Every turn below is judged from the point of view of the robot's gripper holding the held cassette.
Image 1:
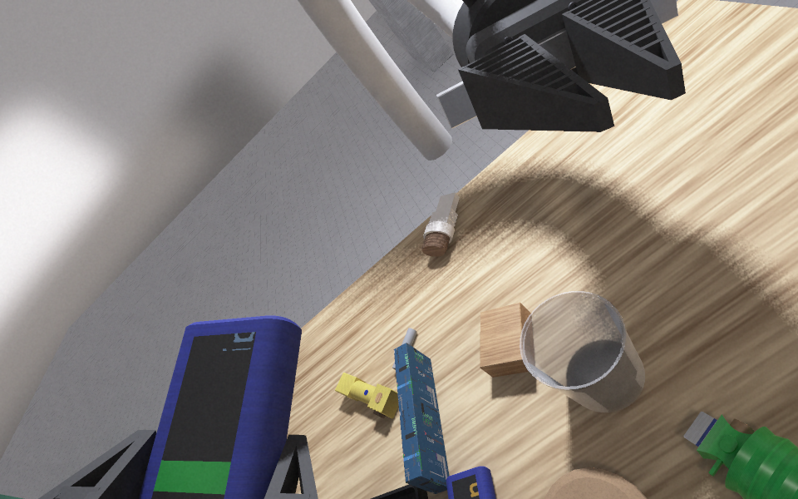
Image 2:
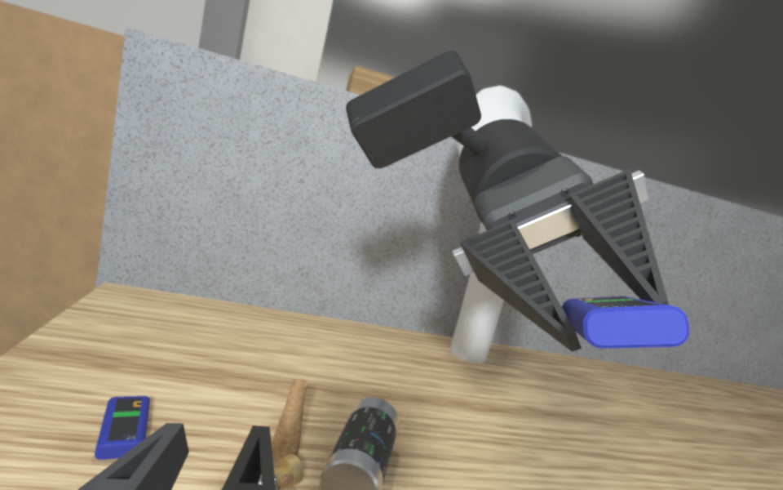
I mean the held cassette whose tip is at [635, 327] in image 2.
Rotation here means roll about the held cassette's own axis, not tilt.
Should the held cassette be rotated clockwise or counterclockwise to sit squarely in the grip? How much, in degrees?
clockwise, 19 degrees
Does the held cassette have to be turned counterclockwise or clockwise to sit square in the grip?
clockwise
